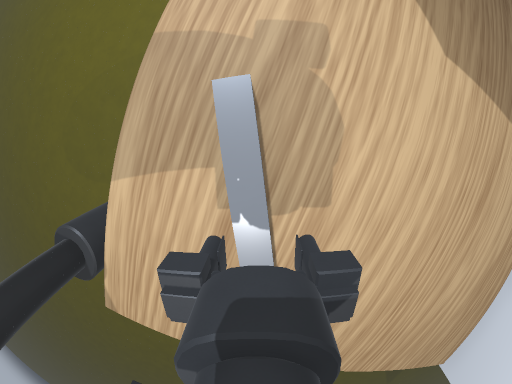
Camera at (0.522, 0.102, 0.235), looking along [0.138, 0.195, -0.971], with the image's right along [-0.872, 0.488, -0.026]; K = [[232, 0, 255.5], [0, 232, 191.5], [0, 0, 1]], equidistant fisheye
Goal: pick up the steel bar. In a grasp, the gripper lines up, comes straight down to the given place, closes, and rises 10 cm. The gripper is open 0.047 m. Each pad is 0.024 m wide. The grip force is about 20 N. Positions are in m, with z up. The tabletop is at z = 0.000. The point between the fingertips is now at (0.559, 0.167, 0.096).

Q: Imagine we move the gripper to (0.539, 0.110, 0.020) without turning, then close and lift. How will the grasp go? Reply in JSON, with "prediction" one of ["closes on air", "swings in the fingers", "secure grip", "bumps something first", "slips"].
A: {"prediction": "bumps something first"}

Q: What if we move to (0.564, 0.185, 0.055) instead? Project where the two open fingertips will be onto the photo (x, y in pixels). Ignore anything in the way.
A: (238, 247) and (292, 247)

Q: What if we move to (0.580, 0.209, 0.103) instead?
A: (230, 309) and (293, 308)

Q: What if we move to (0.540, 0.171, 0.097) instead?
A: (252, 245) and (321, 243)

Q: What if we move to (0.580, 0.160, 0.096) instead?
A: (195, 255) and (262, 256)

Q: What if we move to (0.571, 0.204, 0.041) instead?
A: (243, 259) and (292, 258)

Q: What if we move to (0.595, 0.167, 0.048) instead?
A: (200, 241) and (251, 242)

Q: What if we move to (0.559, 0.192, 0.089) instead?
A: (244, 272) and (307, 270)

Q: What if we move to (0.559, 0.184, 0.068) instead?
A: (241, 251) and (299, 250)
